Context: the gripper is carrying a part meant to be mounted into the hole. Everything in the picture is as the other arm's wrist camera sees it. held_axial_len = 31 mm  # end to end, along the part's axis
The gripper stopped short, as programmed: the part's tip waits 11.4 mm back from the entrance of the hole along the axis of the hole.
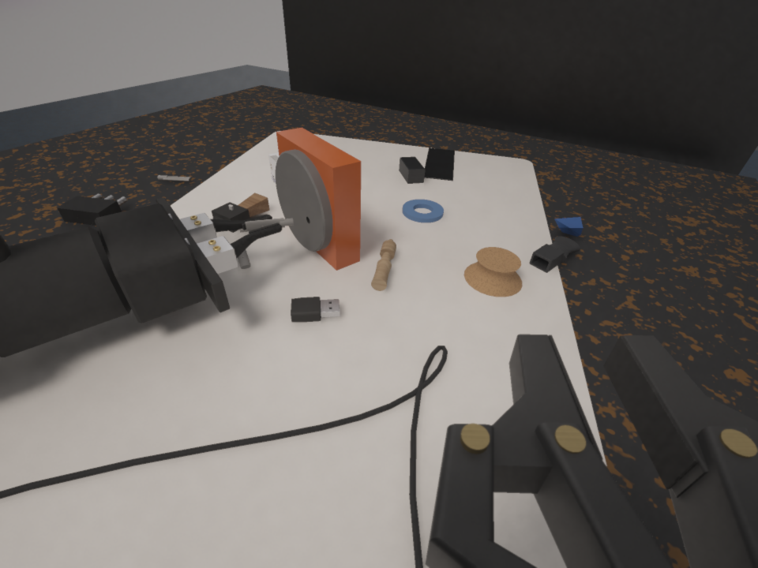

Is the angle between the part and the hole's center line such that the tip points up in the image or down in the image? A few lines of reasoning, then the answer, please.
Tip at [293, 221]
30 mm back along its center line: [248, 226]
If it were straight, that would be at [251, 234]
The difference has a component of 8.7 px up in the image
At about 1.55 px/mm, that's 8.7 / 1.55 = 5.6 mm
Its tail end leans asin(5.6 / 30) = 11° that way, so its tip points down in the image
Final answer: Down

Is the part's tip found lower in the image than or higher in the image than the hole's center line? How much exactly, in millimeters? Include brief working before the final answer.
Tip at [293, 221], hole at [308, 220]
Gap along the axis ≈ 11.4 mm
Pushed straight in, it lands at [307, 217]
Its miss has a component of 2.8 px up in the image
Scale that way ≈ 1.44 px/mm
Offset = 2.8 / 1.44 = 1.9 mm
Final answer: 1.9 mm higher

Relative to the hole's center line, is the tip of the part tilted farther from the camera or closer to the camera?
Closer
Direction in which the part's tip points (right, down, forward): [0.96, -0.15, 0.23]
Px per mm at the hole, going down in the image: 1.4
